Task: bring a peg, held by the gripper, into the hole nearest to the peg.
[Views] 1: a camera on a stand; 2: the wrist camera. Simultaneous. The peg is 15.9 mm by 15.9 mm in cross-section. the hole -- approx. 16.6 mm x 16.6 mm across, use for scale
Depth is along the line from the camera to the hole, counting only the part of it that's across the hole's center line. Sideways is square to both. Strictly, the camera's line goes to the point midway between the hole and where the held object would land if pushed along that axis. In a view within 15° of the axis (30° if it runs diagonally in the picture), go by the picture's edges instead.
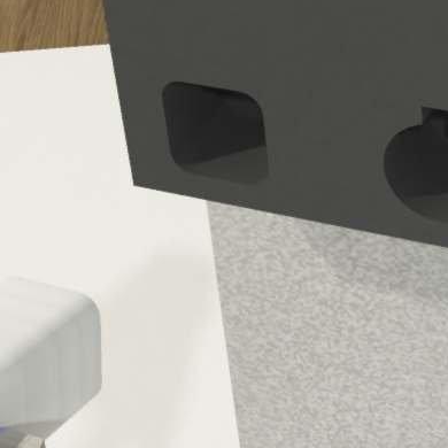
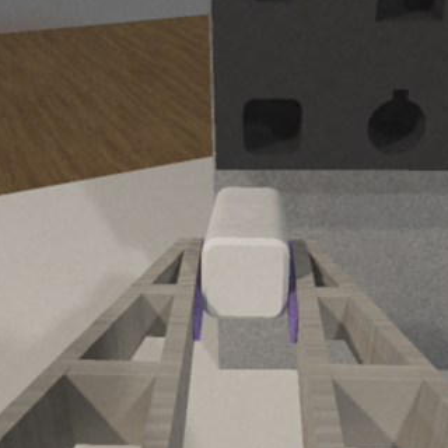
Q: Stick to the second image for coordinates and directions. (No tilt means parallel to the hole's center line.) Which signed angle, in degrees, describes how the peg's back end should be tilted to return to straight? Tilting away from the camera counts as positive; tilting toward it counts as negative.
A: +12°

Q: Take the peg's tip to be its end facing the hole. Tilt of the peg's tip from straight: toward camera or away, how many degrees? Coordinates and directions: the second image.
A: Away, 12°

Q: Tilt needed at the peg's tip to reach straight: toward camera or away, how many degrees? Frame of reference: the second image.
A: Toward, 12°

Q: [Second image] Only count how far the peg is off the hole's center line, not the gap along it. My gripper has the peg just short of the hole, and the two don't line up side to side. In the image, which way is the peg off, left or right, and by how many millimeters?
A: Left, 6.8 mm

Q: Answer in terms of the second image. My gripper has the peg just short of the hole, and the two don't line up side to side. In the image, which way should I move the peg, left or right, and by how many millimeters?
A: Right, 6.8 mm

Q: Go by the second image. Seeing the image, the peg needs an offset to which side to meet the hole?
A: The right

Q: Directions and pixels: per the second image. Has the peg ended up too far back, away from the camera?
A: Yes
